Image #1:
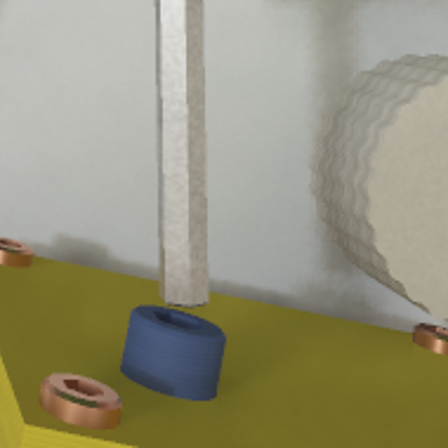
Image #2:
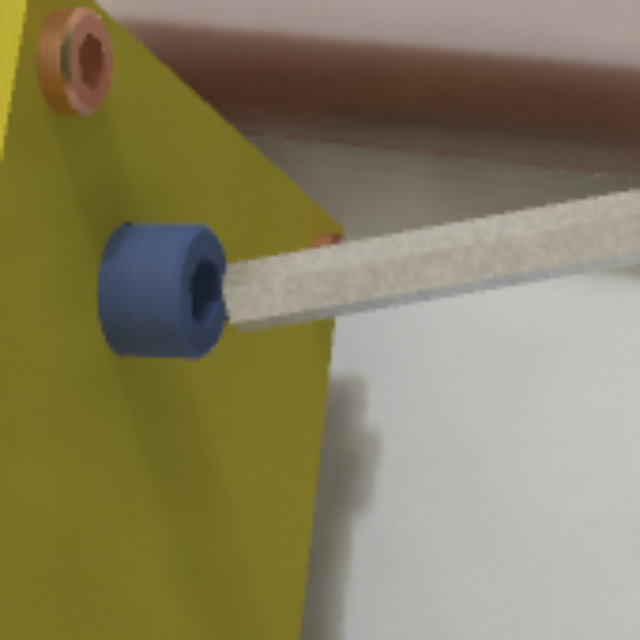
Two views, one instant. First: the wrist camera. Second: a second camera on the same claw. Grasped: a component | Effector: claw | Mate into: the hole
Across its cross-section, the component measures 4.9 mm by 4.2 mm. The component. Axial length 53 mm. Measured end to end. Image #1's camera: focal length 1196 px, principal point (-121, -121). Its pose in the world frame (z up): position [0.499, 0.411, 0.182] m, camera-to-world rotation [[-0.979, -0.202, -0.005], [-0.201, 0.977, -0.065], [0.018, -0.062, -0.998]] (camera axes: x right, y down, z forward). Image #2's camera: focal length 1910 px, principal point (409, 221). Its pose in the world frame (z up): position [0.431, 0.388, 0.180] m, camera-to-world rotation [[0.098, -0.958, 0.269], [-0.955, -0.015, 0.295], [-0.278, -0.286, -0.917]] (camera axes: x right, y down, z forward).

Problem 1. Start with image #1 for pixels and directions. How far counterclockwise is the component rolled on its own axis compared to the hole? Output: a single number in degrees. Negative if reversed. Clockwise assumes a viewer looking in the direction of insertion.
-1
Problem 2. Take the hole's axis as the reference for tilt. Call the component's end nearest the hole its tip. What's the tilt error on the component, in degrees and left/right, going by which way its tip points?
11° right
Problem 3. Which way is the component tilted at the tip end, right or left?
Right
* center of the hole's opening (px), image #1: (178, 320)
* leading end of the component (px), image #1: (183, 301)
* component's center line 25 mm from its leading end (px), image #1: (179, 45)
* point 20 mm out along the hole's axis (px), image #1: (216, 117)
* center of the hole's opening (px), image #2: (205, 291)
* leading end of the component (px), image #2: (231, 299)
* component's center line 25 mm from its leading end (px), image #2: (588, 235)
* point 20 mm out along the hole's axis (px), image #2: (488, 299)
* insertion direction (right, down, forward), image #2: [-0.96, -0.02, 0.29]
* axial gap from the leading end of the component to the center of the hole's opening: 1.7 mm
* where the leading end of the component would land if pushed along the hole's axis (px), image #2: (207, 298)
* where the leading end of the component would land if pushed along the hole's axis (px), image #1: (180, 319)
